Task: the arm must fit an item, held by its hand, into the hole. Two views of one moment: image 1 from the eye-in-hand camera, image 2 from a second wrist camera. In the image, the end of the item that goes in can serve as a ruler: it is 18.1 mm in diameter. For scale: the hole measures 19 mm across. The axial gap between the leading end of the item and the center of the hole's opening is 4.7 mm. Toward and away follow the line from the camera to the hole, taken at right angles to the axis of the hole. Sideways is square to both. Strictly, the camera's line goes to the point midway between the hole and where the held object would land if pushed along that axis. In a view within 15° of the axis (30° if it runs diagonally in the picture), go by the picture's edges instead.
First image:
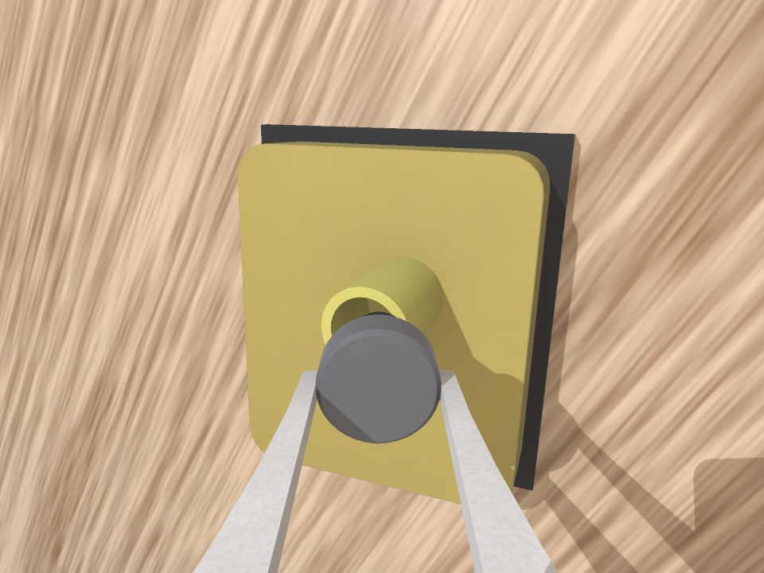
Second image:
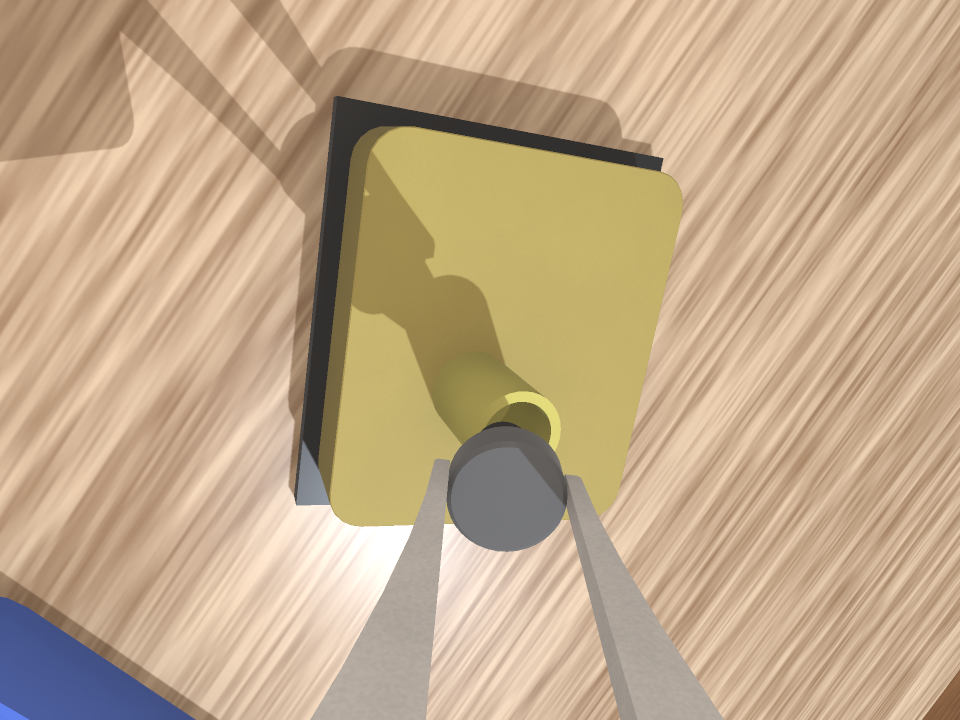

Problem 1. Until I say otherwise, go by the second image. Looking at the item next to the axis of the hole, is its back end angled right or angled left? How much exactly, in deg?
Left, 13 deg
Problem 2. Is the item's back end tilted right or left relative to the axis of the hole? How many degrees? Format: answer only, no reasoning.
Left, 13 deg
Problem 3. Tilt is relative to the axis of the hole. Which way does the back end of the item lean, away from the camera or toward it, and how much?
Toward the camera, 15 degrees.
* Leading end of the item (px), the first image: (379, 338)
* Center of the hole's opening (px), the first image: (364, 332)
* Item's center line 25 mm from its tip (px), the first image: (378, 383)
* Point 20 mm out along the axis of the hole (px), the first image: (331, 362)
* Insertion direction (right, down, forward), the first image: [0.34, -0.26, 0.90]
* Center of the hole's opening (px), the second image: (517, 436)
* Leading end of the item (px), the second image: (502, 448)
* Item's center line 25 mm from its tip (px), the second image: (506, 493)
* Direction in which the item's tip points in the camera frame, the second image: [0.00, -0.26, 0.97]
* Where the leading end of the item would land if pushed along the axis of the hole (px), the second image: (495, 440)
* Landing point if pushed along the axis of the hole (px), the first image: (385, 331)
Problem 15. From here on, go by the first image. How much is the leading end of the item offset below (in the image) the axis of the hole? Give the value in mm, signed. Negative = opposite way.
-0.9
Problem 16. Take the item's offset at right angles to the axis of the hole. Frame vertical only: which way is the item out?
Toward the top
